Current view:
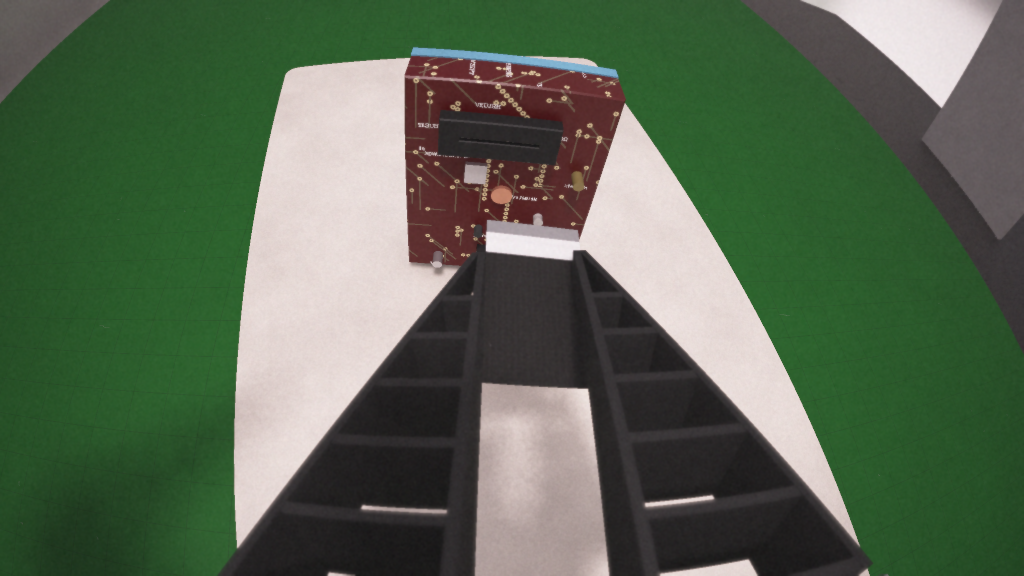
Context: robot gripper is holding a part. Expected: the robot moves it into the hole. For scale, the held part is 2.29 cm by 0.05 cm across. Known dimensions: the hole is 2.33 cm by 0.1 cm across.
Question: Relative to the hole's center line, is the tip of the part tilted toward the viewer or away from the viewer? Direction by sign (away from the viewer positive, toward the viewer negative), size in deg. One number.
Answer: -1
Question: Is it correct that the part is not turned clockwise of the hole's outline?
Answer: No
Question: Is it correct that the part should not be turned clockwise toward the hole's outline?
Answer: Yes
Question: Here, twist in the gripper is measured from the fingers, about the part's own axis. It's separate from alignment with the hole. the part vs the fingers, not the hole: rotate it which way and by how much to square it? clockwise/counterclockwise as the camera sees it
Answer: counterclockwise, 11°
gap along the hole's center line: 32.1 mm
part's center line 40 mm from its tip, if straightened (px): [539, 371]
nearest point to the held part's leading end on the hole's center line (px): [498, 220]
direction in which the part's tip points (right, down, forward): [0.00, -0.81, 0.59]
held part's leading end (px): [532, 225]
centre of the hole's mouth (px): [499, 143]
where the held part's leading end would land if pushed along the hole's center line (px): [528, 148]
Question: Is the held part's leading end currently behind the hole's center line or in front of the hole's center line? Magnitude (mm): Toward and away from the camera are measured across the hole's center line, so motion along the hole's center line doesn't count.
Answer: behind, 2.1 mm
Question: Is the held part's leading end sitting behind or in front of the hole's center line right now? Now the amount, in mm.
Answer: behind, 2.1 mm
